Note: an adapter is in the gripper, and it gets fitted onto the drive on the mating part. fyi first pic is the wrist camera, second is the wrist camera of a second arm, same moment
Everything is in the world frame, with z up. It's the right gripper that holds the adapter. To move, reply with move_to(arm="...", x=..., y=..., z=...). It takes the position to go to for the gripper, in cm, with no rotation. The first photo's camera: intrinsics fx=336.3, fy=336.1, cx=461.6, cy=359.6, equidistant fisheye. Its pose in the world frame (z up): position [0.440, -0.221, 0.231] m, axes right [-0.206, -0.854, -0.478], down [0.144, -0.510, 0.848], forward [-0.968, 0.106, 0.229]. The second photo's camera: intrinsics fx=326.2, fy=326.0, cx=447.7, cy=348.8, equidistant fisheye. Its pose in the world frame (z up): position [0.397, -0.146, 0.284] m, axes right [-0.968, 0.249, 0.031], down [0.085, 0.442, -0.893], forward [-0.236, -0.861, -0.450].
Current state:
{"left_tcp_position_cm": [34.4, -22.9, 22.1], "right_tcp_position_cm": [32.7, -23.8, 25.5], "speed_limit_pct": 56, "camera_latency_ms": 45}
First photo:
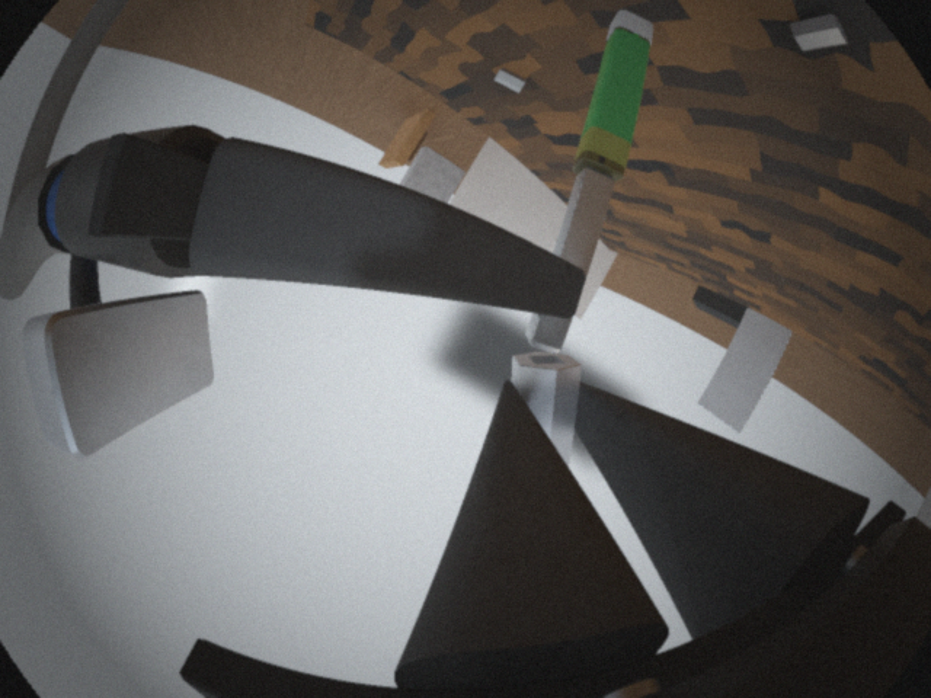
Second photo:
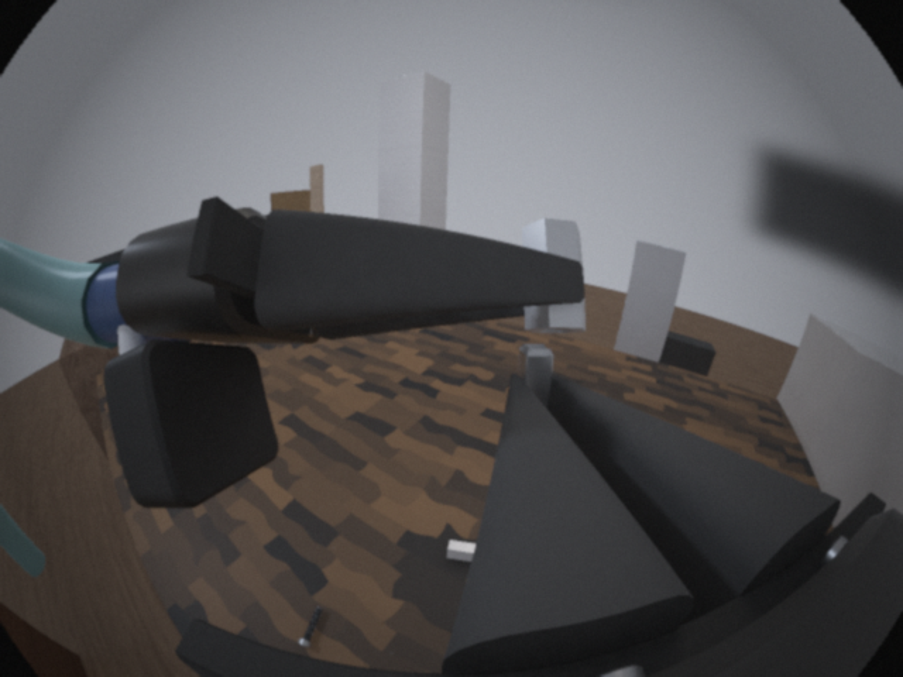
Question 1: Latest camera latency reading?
45 ms
